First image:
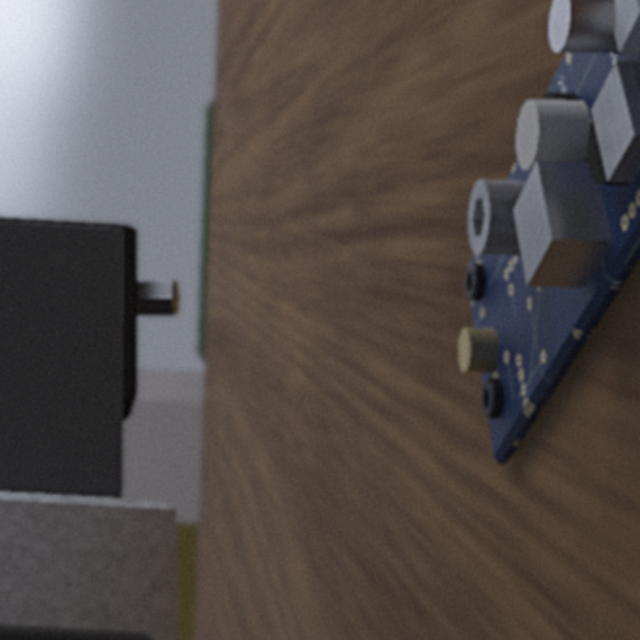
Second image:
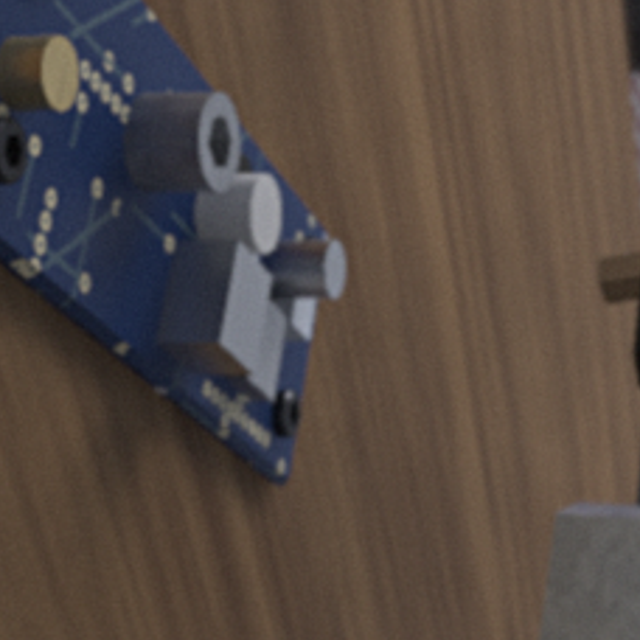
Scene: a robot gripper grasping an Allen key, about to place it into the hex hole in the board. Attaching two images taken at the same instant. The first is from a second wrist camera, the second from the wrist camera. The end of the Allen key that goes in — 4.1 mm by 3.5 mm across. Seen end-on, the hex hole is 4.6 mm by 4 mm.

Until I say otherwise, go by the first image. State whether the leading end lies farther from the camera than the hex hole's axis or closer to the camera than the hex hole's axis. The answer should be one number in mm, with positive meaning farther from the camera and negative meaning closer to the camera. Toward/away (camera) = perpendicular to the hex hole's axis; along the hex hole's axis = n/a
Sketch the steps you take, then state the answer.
The first image: leading end at [177, 297], hex hole at [478, 217]
The second image: leading end at [605, 280], hex hole at [220, 142]
Let g be the gap along the axis, d the offset away from the first image's camera, and s the offset downward in the first image
s ≈ 9.3 mm
In the first image it looks 28.4 mm out along the axis: 0.96 g + 0.26 d - 0.01 s = 28.4
In the second image it looks 10.6 mm across the axis (down is positive): -0.87 d + 0.49 s = 10.6
Solving: g = 31.6 mm, d = -6.9 mm
So: -6.9
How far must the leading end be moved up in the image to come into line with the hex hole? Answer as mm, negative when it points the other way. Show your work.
Leading end at [177, 297], hex hole at [478, 217]
Gap along the axis ≈ 31.4 mm
Pushed straight in, it lands at [494, 309]
Its miss has a component of 91.4 px down in the image
Scale that way ≈ 9.78 px/mm
Offset = 91.4 / 9.78 = 9.3 mm
So: 9.3
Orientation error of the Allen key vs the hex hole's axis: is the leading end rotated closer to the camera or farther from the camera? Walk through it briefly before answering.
If it were straight, the Allen key would be seen about 87° from end-on
It's seen about 100° from end-on
Its rear end leans 100 - 87 = 13° farther from the camera, so its leading end points closer to the camera
So: Closer
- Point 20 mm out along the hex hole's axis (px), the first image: [285, 211]
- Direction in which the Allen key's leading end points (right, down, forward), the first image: [0.96, -0.03, -0.29]
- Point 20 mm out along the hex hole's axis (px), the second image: [471, 140]
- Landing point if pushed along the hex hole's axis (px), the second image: [196, 281]
